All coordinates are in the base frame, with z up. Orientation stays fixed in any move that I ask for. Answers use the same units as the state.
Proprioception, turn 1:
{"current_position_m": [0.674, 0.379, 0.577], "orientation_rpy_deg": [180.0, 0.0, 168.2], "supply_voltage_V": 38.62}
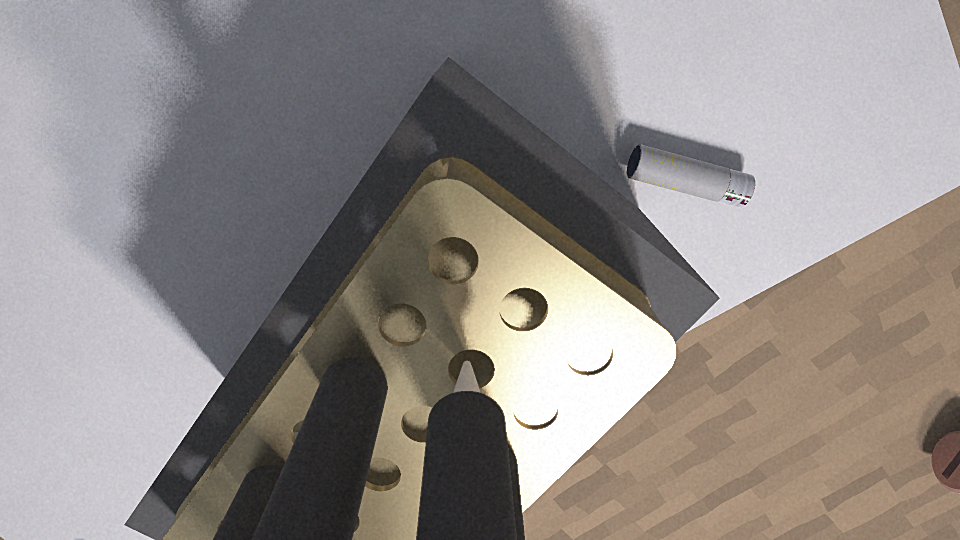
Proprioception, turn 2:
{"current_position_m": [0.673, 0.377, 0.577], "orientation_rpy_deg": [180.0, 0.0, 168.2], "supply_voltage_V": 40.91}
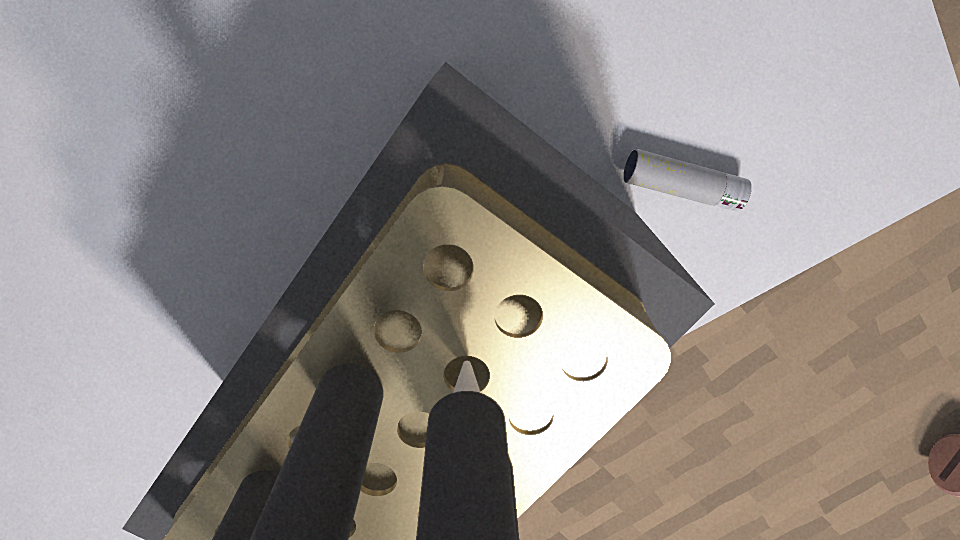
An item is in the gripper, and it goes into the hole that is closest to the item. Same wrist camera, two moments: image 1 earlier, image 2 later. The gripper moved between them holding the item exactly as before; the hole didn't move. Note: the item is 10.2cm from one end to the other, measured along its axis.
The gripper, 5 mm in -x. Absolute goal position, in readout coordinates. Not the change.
[0.668, 0.377, 0.577]
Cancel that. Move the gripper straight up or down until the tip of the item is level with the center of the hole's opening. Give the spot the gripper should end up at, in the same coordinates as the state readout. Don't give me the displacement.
[0.673, 0.377, 0.577]
